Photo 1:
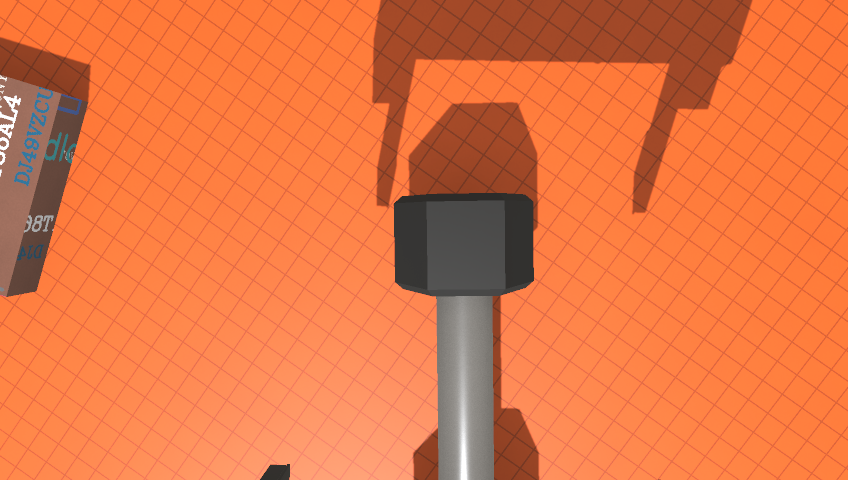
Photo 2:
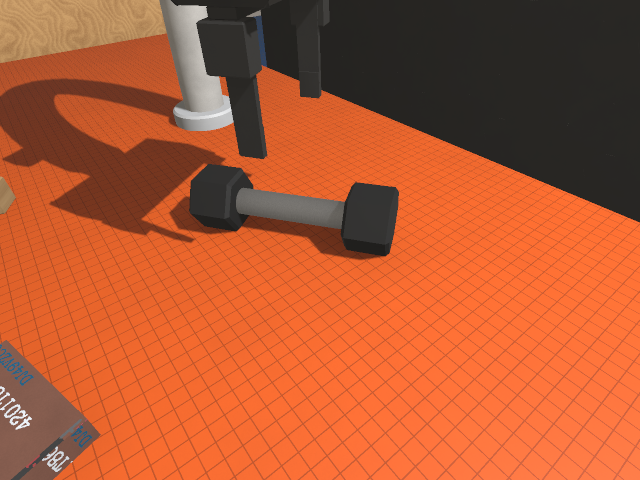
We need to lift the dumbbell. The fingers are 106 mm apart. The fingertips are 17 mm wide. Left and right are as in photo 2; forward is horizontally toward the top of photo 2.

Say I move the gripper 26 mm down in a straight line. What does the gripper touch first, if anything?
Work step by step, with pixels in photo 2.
Path of the gripper's tip: [286, 122] to [288, 153]
Height above the table: 106 mm to 80 mm
Nothing is in the way.
Answer: Nothing
